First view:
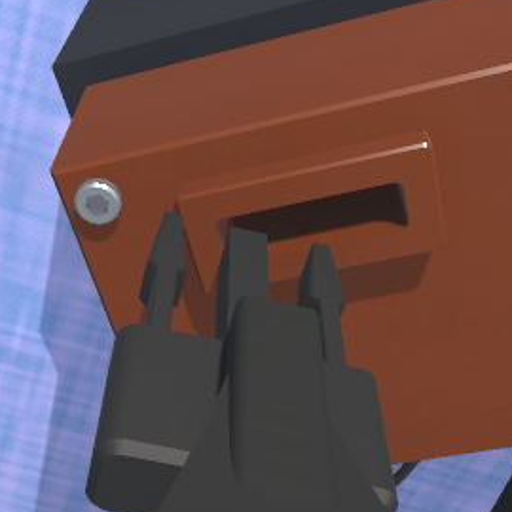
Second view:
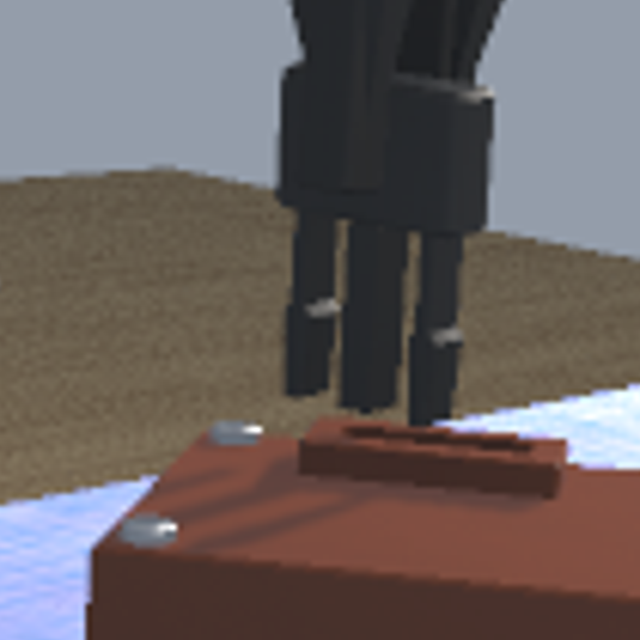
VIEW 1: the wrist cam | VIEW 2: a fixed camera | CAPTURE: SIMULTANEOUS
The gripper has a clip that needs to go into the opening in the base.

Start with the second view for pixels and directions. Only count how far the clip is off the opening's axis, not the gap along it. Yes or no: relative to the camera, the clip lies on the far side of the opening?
Yes

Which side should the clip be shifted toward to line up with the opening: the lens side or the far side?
the lens side

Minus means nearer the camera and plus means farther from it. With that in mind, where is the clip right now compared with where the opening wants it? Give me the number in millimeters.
+1.3 mm

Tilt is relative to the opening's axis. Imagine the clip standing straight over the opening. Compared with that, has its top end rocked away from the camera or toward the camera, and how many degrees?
Toward the camera, 2 degrees.

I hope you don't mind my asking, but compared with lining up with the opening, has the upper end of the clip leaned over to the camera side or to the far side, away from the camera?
Camera side

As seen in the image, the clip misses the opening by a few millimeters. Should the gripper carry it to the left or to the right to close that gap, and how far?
To the right, 9.3 mm
